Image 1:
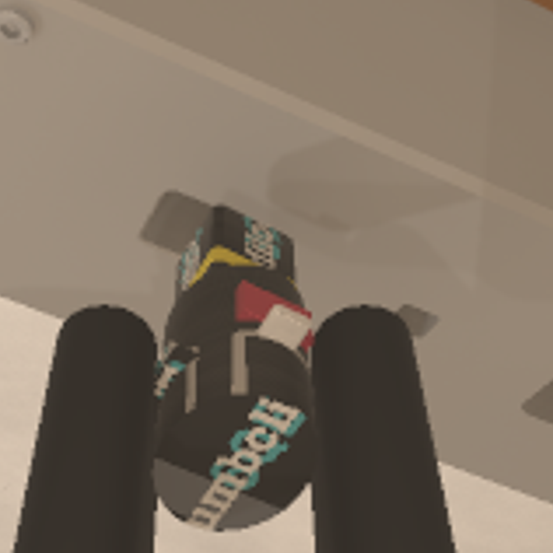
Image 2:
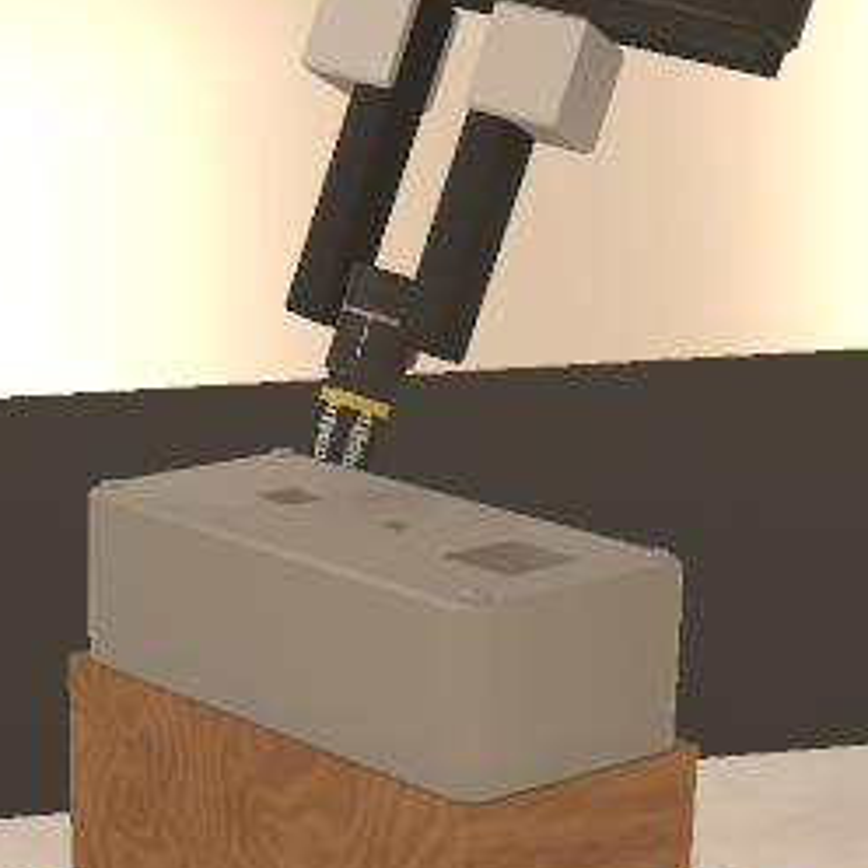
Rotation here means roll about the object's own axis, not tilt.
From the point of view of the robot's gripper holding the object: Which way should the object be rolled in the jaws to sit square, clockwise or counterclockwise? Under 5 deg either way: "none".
counterclockwise
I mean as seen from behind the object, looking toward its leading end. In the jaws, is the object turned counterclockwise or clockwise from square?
clockwise
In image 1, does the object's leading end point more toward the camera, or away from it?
away
